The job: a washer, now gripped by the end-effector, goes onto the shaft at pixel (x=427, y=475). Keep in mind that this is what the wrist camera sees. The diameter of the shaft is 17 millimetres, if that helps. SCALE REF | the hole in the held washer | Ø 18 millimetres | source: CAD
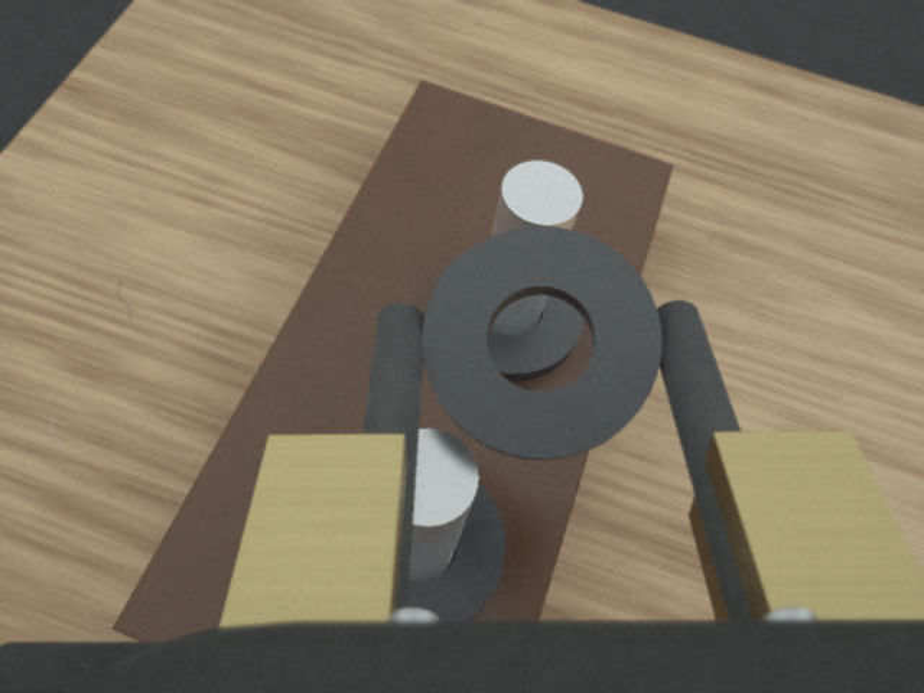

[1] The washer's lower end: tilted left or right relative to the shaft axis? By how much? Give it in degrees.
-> Right, 5 degrees
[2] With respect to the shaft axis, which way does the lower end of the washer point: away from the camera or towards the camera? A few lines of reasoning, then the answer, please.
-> If it were straight, the washer would be seen about 30° from end-on
It's seen about 13° from end-on
Its back end leans 30 - 13 = 17° towards the camera, so its lower end points away from the camera
Answer: Away
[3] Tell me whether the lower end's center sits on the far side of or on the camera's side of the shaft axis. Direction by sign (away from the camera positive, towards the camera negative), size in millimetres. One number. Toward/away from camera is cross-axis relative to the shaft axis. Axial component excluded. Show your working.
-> Lower end at [539, 345], shaft at [427, 475]
Gap along the axis ≈ 8.5 mm
Pushed straight on, it lands at [531, 367]
Its miss has a component of 134.1 px away from the camera
Scale that way ≈ 5.25 px/mm
Offset = 134.1 / 5.25 = 25.5 mm
Answer: +25.5
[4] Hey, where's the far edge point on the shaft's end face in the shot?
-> [442, 430]
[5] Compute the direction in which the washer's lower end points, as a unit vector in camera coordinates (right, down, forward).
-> [0.08, 0.23, 0.97]
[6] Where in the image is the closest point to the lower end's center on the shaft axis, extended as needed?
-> [431, 458]
